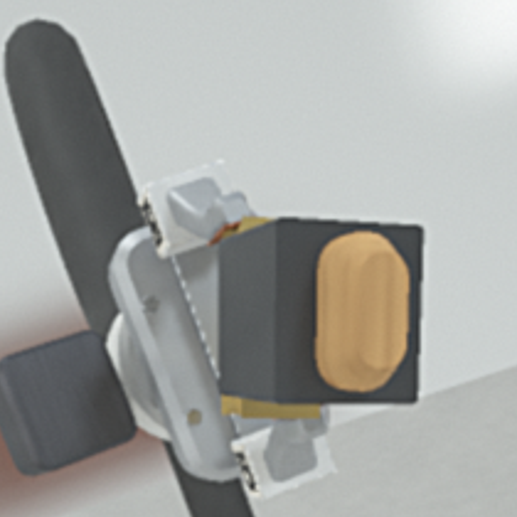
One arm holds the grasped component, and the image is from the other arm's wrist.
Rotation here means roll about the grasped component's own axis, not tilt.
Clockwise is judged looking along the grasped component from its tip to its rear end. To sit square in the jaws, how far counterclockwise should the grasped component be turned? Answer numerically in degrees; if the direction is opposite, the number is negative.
20
